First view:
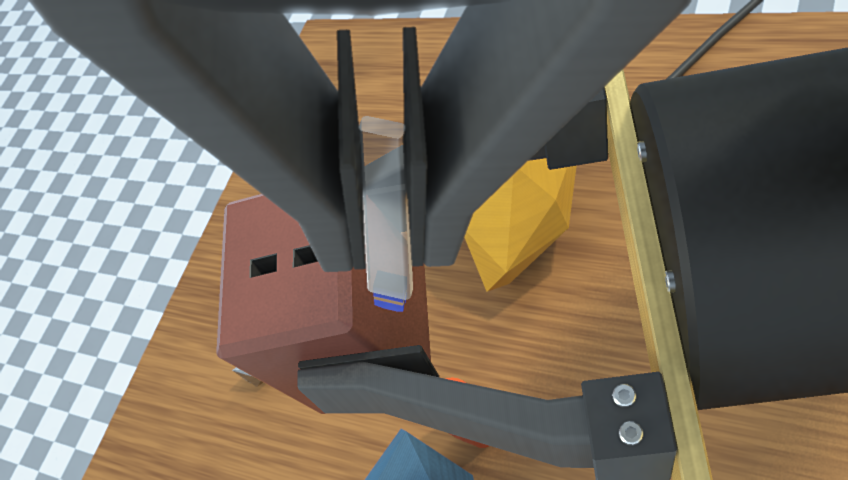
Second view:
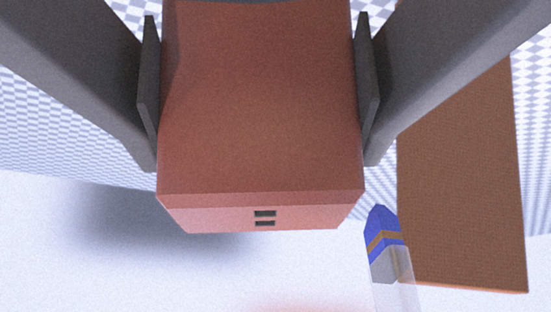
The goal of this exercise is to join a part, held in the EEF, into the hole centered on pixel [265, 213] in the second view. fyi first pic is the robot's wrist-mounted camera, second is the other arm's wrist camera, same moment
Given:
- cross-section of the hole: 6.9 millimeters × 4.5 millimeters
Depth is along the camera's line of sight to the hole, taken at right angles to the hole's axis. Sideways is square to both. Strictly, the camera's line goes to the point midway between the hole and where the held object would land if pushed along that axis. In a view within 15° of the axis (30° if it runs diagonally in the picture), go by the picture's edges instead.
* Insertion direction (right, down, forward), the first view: [0.36, 0.42, 0.83]
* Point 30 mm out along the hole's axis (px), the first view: (237, 195)
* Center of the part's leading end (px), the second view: (376, 208)
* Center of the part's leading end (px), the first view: (391, 306)

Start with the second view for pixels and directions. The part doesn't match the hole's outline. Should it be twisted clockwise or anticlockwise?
anticlockwise

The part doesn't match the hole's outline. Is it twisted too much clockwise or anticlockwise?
clockwise
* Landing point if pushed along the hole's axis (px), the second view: (374, 186)
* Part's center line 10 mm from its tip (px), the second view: (387, 259)

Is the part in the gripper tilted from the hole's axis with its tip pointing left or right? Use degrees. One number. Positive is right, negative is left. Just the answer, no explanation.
-4

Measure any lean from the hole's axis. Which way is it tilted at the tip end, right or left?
left
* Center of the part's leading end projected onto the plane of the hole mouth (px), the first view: (398, 312)

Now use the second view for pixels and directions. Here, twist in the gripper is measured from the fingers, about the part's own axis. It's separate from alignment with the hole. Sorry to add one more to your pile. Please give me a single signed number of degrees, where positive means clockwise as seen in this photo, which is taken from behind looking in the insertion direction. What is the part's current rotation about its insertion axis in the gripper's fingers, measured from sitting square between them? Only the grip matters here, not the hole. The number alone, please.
17

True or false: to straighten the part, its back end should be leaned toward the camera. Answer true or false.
false
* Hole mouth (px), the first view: (306, 255)

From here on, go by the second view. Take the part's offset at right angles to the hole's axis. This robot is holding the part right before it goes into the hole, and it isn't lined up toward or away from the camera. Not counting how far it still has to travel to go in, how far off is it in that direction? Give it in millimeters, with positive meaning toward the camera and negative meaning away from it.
+20.2 mm

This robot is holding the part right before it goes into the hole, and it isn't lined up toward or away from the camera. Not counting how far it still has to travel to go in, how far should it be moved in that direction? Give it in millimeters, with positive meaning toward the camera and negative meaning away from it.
-20.2 mm
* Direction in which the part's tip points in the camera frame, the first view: [-0.01, 0.45, 0.89]

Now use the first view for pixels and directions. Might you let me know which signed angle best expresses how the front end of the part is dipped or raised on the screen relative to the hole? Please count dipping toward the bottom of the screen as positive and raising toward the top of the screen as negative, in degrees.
+15°

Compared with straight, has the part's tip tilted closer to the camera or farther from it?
Farther from the camera.

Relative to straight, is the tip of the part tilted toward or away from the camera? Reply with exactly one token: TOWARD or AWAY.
AWAY
